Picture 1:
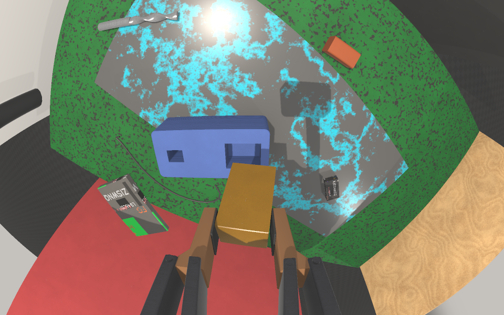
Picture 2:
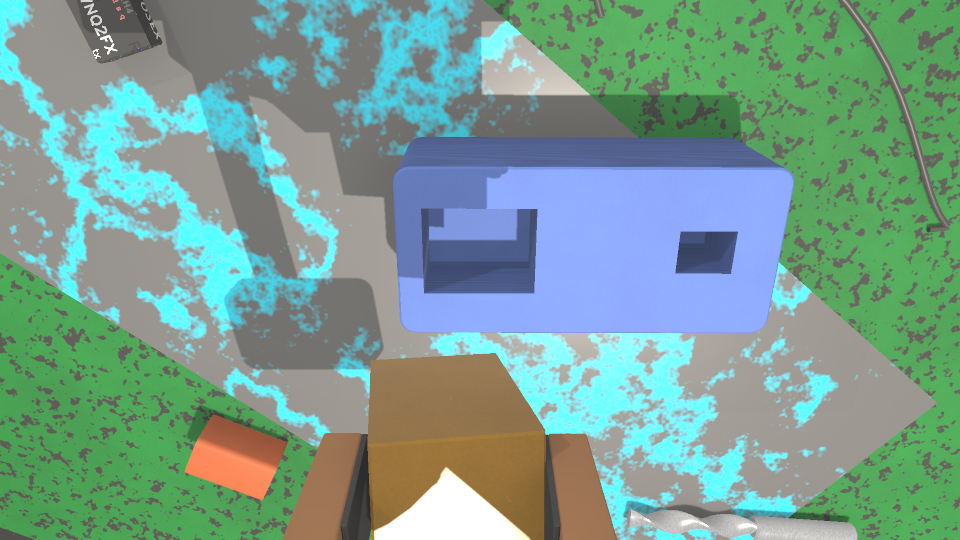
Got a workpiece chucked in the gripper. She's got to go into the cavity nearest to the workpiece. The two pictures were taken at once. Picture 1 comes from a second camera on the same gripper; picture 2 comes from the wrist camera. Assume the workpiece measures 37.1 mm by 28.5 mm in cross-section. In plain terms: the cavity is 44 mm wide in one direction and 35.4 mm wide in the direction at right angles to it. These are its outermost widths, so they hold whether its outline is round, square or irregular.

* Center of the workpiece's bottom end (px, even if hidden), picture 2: [435, 401]
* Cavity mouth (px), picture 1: [243, 156]
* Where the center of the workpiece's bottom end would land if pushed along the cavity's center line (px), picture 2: [446, 299]
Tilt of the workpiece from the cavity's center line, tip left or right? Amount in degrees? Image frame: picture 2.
Left, 8°
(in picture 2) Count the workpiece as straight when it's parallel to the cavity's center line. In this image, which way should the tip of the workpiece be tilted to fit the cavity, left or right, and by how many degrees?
Right, 8 degrees
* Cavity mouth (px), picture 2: [479, 252]
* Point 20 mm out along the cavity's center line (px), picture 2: [479, 272]
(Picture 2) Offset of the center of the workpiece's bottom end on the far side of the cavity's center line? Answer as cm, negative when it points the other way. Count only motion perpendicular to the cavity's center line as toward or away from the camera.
2.10
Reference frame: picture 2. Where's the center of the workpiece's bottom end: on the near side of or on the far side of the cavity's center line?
Far side
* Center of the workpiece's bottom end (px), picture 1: [254, 175]
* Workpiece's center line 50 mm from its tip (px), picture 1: [244, 224]
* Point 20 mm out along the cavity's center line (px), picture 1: [242, 164]
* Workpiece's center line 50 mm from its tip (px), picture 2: [453, 477]
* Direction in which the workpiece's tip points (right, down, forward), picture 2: [-0.15, -0.15, 0.98]
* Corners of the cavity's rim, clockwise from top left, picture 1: [224, 143], [261, 143], [260, 168], [226, 168]
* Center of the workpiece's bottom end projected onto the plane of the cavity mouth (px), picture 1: [253, 141]
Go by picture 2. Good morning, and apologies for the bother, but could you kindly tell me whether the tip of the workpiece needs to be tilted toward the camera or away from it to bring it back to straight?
Toward
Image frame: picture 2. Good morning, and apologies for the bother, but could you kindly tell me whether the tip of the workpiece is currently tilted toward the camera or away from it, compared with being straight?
Away
